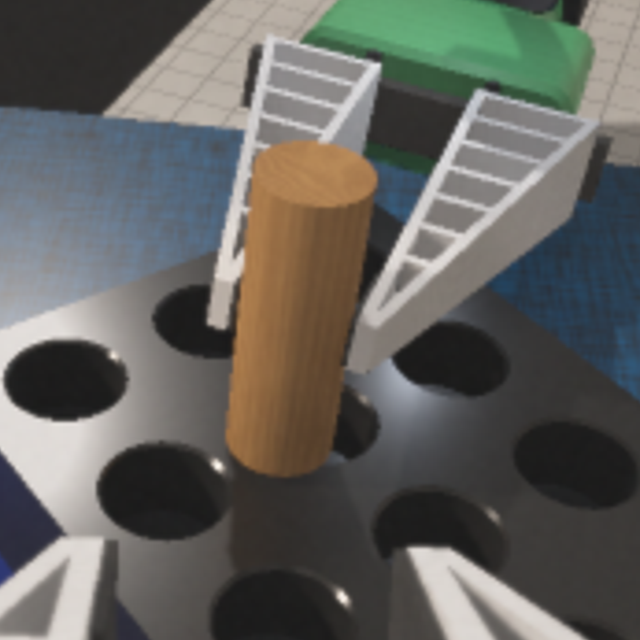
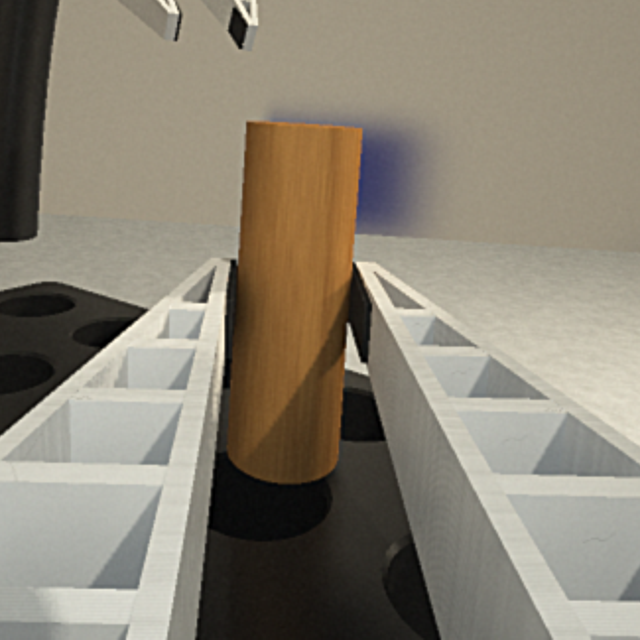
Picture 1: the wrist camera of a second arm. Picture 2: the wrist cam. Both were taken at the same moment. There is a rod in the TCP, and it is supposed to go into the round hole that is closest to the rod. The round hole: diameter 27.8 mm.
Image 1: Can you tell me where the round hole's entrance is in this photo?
(316, 418)
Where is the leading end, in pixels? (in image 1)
(278, 438)
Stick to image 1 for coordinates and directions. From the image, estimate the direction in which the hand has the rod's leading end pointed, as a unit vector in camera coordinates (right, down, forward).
[-0.06, 0.79, 0.61]
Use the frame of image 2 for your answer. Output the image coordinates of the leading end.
(282, 449)
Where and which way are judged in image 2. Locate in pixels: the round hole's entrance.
(256, 489)
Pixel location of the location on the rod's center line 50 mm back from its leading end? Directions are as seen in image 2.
(297, 221)
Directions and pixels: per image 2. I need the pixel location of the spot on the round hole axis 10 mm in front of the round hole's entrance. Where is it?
(260, 440)
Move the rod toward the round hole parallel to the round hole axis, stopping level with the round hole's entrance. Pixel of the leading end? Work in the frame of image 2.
(281, 458)
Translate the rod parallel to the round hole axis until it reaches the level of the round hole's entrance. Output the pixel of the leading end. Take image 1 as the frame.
(278, 444)
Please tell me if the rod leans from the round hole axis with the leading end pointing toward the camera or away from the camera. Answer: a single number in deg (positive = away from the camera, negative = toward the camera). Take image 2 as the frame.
1
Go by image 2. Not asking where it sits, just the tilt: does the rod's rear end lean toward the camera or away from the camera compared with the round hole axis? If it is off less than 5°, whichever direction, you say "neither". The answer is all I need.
neither
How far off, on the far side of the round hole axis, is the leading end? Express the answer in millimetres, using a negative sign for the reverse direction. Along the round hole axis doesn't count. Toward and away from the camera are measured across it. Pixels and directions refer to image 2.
12
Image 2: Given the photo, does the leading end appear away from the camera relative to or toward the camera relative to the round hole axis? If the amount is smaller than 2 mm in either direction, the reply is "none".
Away
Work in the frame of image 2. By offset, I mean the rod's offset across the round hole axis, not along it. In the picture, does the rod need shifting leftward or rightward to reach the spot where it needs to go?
It needs shifting leftward.
